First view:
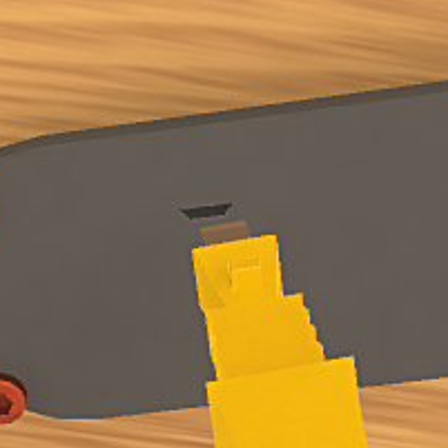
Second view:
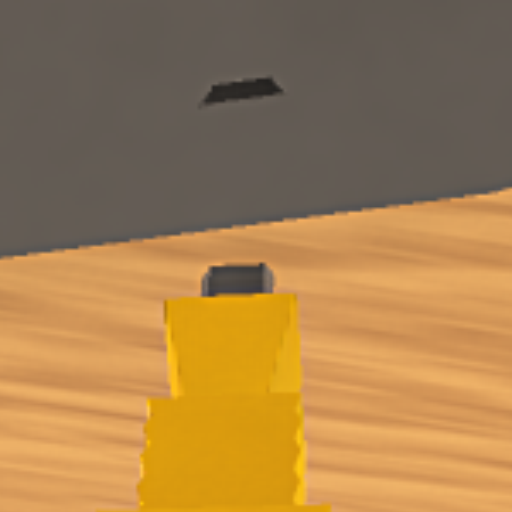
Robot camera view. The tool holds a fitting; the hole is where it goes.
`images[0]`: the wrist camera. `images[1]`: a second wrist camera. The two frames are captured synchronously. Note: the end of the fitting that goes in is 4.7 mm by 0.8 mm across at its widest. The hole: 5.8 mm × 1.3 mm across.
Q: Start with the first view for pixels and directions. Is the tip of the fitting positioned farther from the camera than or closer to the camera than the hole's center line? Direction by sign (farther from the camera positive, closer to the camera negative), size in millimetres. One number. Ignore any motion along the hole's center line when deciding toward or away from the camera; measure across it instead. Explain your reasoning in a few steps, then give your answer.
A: The first view: tip at (222, 227), hole at (206, 212)
The second view: tip at (237, 269), hole at (242, 91)
Let g be the gap along the axis, d the offset away from the first view's camera, and s the offset to the right in the first view
s ≈ 1.7 mm
In the first view it looks 1.5 mm out along the axis: 0.48 g + 0.88 d - 0.01 s = 1.5
In the second view it looks 11.0 mm out along the axis: 0.41 g - 0.88 d - 0.25 s = 11.0
Solving: g = 14.5 mm, d = -6.2 mm
So: -6.2
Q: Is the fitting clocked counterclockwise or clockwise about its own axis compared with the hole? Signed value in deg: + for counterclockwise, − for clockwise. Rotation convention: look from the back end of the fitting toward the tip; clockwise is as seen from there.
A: -1
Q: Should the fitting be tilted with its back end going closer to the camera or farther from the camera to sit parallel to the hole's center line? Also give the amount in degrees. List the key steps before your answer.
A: Tip at (222, 227)
30 mm back along its center line: (276, 386)
If it were straight, that would be at (228, 396)
The difference has a component of 6.7 px closer to the camera
At about 9.52 px/mm, that's 6.7 / 9.52 = 0.7 mm
Its back end leans asin(0.7 / 30) = 1° that way, so its tip points farther from the camera
So: 1 degree farther
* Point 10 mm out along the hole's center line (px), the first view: (207, 257)
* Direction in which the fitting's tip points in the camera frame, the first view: [-0.12, -0.50, 0.85]
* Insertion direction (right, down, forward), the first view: [0.01, -0.53, 0.85]
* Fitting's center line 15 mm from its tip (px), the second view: (229, 390)
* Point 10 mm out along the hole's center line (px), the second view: (259, 152)
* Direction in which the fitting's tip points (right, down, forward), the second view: [0.15, -0.55, 0.82]
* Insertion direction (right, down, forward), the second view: [0.01, -0.53, 0.85]
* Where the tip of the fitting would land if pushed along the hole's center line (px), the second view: (215, 173)
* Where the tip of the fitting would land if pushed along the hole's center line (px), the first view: (220, 162)
